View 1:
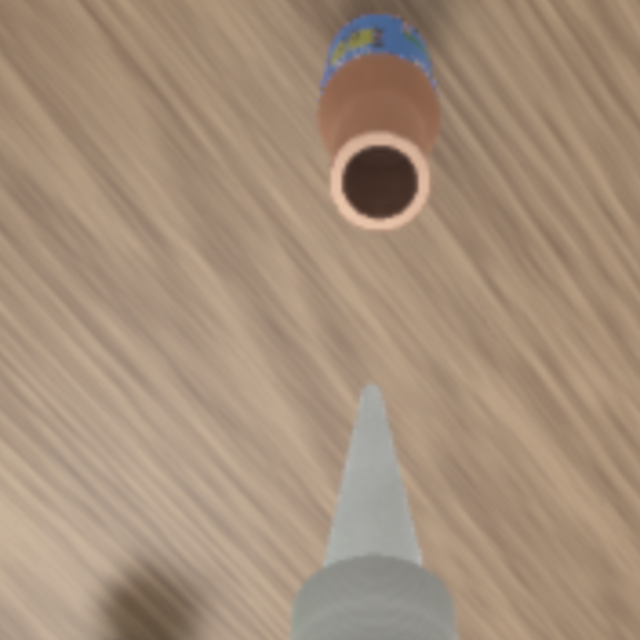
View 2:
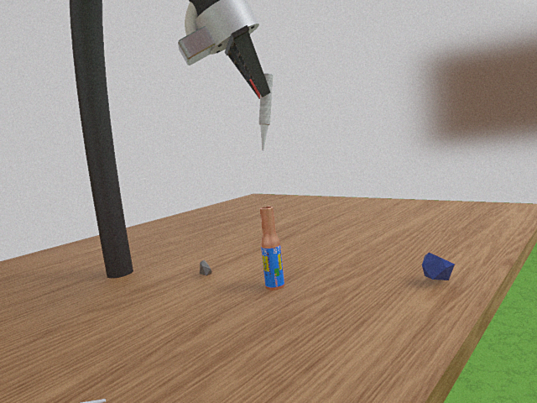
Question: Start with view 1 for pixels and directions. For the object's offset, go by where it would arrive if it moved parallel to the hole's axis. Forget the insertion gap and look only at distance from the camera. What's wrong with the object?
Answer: Too far from the camera.
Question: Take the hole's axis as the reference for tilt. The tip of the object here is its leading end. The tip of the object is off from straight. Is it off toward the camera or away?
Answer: toward
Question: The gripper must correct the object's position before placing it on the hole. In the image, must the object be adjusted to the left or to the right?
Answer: To the right
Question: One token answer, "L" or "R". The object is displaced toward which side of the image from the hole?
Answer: L
